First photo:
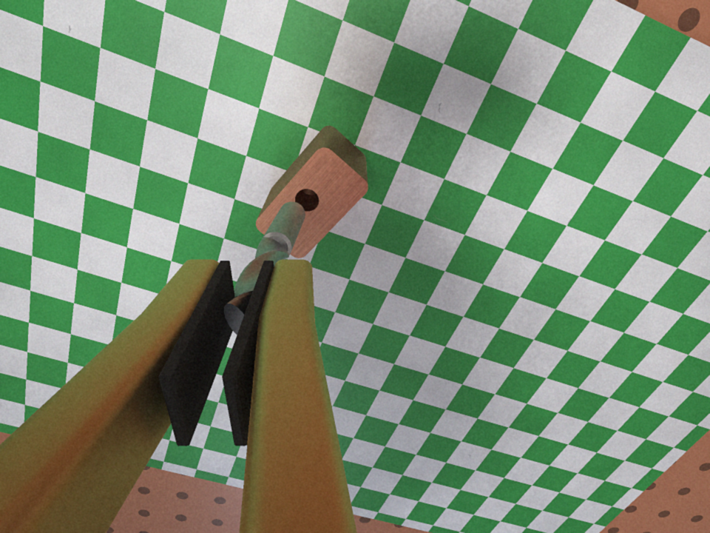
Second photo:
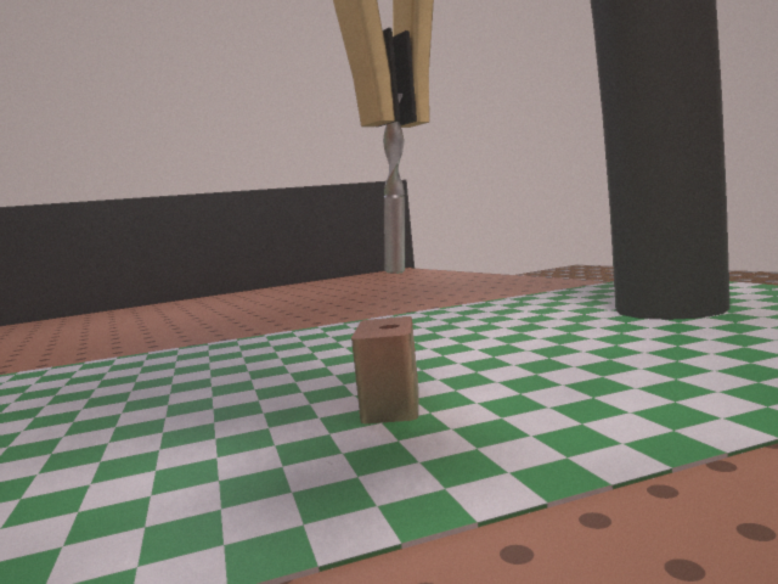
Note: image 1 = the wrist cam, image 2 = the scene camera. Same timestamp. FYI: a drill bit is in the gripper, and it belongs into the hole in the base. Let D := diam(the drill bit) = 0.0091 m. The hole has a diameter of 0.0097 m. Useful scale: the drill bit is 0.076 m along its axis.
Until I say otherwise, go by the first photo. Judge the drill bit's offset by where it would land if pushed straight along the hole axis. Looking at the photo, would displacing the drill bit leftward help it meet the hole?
No
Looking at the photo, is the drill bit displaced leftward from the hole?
Yes
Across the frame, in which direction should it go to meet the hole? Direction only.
right
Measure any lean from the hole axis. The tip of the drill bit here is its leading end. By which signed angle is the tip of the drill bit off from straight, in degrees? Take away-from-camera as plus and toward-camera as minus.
+6°
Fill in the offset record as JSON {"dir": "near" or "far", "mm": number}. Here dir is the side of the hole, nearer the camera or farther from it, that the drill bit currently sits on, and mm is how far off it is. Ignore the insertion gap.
{"dir": "near", "mm": 3.7}
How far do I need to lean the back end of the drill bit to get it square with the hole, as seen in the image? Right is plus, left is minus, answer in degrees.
3°
